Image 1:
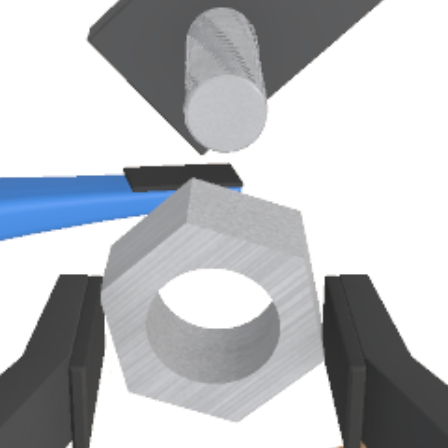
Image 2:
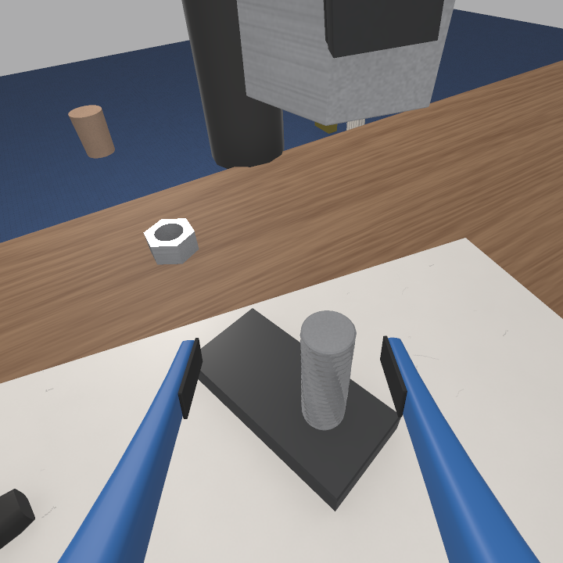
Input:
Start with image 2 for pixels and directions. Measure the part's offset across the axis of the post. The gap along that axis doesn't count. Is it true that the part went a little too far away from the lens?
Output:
No
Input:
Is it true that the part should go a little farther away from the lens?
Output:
Yes
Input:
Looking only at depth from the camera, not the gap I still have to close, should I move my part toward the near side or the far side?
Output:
Toward the far side.
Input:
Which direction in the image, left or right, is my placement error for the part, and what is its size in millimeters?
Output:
Left, 1 mm
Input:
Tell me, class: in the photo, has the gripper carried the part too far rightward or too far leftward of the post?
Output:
It has carried it too far leftward.
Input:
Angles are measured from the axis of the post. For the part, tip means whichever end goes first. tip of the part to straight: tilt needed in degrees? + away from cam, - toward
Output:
-3°
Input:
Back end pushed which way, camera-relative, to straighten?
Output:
Away from the camera.
